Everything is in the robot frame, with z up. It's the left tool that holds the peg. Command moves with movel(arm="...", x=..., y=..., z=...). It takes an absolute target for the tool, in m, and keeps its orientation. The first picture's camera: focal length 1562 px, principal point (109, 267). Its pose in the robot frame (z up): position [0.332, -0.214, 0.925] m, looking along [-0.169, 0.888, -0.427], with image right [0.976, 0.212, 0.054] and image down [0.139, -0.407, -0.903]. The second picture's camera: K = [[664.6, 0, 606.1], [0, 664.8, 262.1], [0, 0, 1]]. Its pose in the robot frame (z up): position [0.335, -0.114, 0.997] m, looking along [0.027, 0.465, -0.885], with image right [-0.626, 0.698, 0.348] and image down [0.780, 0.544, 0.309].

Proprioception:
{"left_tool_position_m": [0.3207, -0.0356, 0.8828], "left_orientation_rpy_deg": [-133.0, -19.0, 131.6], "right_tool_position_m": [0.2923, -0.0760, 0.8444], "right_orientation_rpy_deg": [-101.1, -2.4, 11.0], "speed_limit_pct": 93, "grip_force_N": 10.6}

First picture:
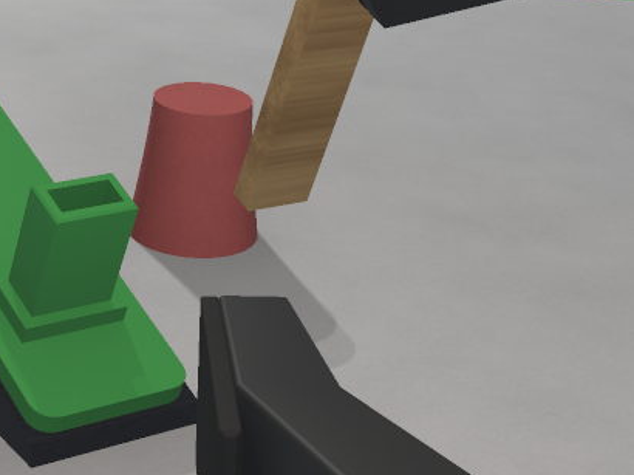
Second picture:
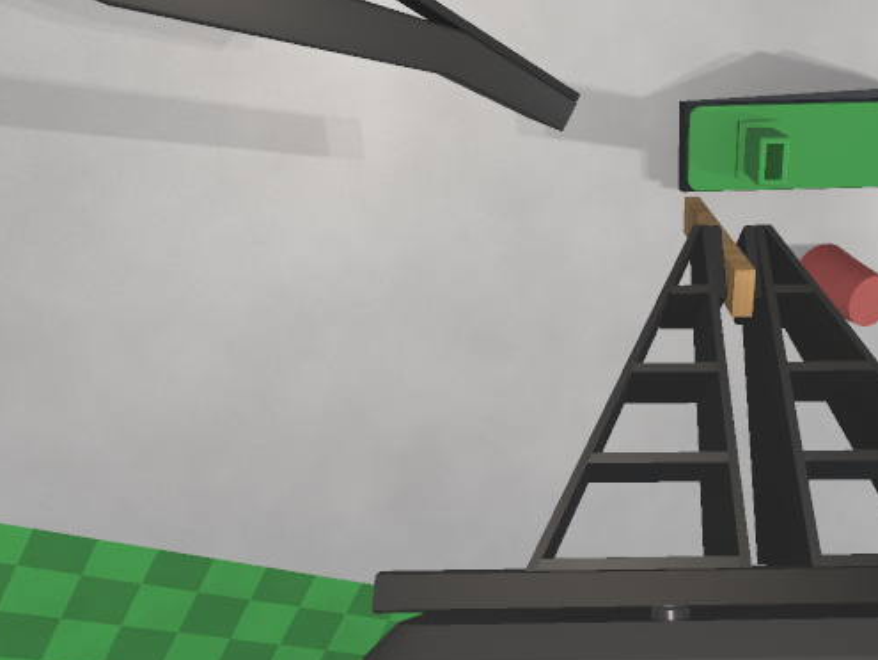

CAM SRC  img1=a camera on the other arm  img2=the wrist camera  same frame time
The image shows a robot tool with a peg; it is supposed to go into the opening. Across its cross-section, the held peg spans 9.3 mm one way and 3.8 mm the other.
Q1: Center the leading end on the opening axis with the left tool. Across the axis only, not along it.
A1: movel(arm="left", x=0.2971, y=-0.0237, z=0.8913)
